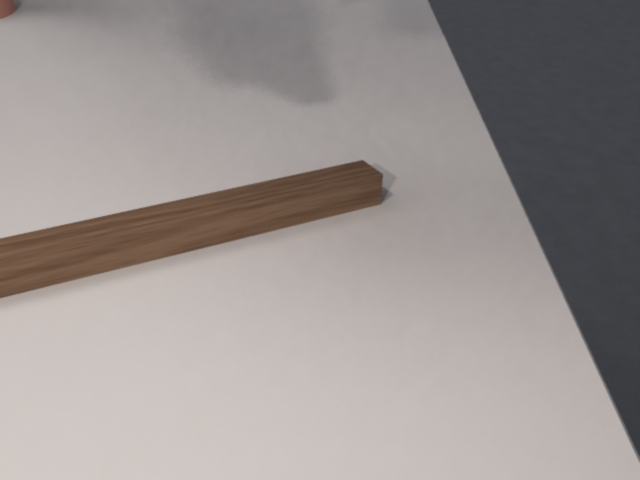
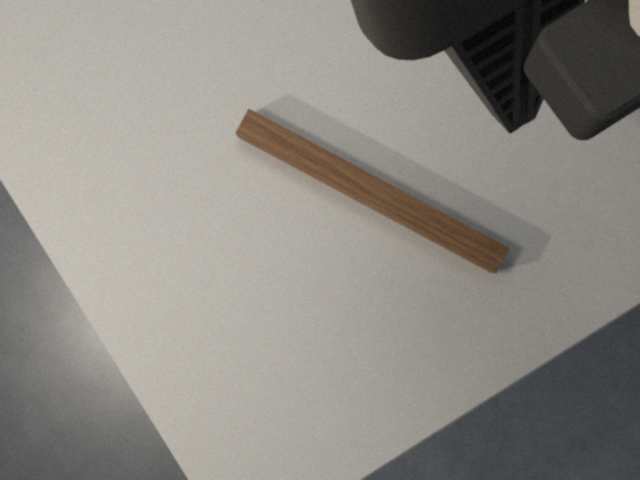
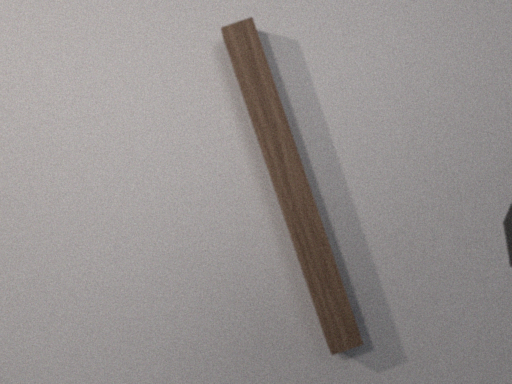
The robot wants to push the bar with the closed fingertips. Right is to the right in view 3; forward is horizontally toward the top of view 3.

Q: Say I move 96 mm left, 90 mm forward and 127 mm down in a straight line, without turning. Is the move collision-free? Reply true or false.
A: false
